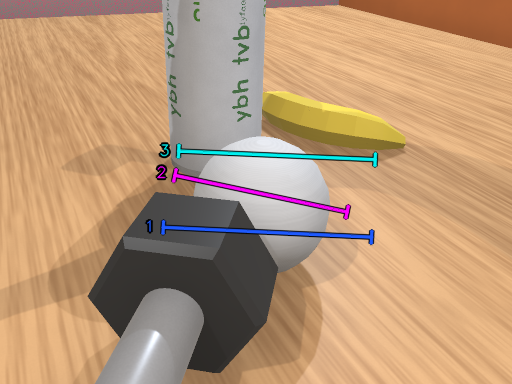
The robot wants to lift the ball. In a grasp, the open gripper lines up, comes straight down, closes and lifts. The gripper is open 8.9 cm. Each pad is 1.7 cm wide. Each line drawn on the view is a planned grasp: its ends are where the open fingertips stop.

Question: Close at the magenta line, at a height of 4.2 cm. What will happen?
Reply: It's held firmly, and lifts cleanly.

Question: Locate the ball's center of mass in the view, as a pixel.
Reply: (261, 205)
